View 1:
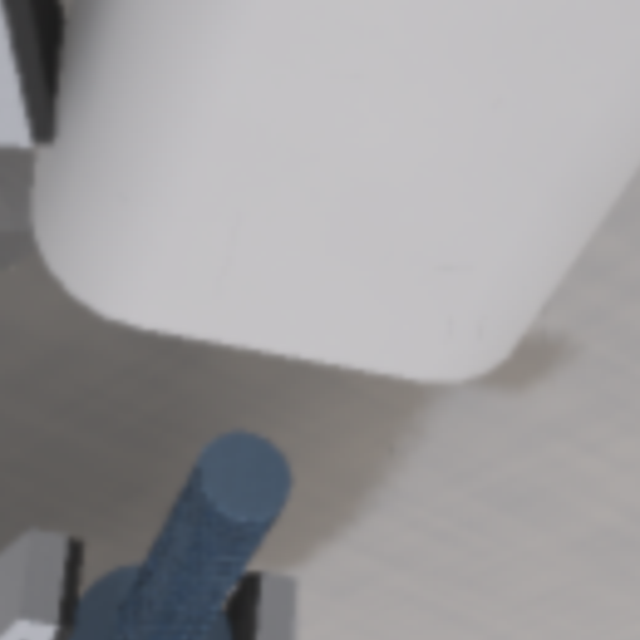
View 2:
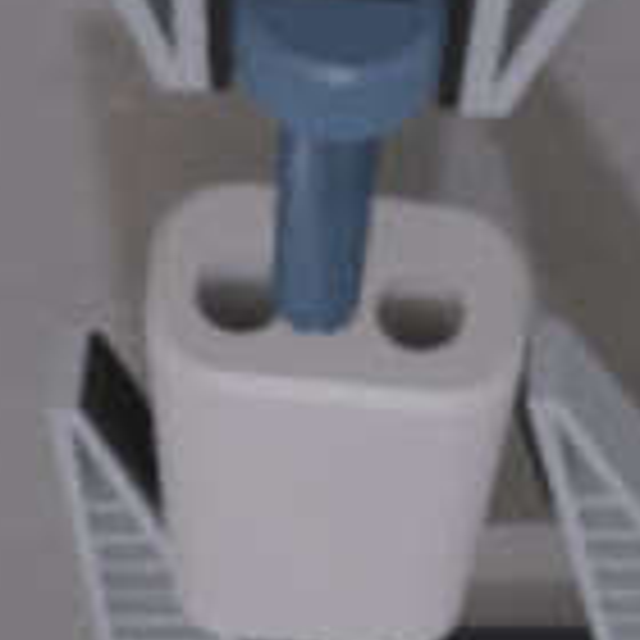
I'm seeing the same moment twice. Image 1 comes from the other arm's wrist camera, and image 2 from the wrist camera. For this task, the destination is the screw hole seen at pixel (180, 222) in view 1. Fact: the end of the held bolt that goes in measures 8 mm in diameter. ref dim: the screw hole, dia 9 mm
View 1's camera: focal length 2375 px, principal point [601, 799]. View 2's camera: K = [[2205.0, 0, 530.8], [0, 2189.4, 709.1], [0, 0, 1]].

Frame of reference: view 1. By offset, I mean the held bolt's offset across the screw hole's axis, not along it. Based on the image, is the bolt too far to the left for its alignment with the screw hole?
No

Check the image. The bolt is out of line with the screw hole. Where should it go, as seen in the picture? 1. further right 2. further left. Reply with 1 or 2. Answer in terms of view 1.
2

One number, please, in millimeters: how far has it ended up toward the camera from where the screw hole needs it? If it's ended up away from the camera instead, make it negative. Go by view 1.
+6 mm

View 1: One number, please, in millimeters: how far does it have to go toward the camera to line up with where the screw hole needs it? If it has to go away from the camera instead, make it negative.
-6 mm
